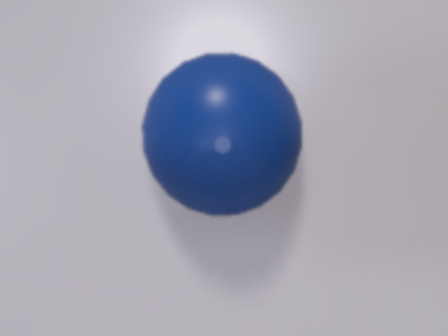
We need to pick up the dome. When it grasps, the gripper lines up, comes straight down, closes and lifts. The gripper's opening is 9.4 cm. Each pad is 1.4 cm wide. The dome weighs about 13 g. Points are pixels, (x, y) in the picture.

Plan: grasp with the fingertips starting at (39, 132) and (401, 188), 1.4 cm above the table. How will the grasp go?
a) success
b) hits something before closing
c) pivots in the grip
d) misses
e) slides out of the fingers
e
